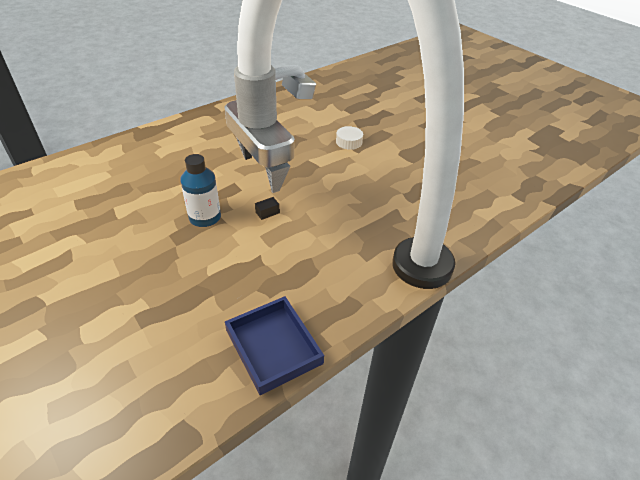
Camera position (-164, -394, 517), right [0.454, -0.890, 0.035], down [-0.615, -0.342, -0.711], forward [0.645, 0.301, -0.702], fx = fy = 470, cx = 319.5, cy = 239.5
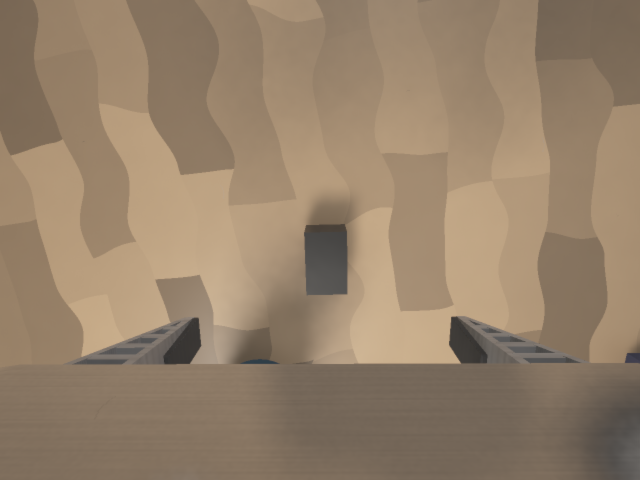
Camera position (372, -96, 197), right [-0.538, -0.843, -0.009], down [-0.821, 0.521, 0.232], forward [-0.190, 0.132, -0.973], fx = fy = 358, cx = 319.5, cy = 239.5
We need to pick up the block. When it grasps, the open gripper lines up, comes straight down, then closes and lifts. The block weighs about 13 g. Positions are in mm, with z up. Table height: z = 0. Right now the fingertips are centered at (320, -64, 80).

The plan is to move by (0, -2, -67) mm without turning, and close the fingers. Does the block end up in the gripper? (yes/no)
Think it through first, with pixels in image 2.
Open fingertips: (245, 269) and (410, 268)
Their height above the table: 13 mm
Way in: clear.
The fingers overlap it by 7 mm from their tips.
Width at the pads: 21 mm
Once gripped, the pads press on it head-on.
Weight: about 13 g
Center of mass: (326, 258), 5 mm horizontally from the middle of where it's gripped
The pads can hold that.
Answer: yes

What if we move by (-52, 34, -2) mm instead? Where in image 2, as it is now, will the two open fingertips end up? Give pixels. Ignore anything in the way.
(212, 469) and (432, 469)

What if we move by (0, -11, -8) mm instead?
(231, 306) and (468, 305)

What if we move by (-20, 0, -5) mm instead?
(235, 364) and (469, 364)

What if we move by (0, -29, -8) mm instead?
(270, 283) and (512, 282)
